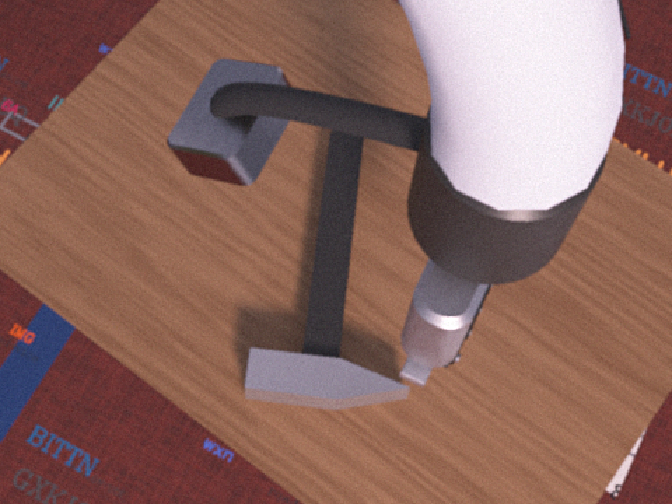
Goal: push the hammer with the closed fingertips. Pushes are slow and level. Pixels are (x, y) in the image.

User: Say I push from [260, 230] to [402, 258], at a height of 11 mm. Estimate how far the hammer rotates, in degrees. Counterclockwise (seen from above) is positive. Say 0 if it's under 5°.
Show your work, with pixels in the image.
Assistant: In the image, it goes mostly right.
The center of mass is at [314, 367].
The push's line passes above the center of mass.
Pushing right, above the center of mass, turns it clockwise.
Answer: -40
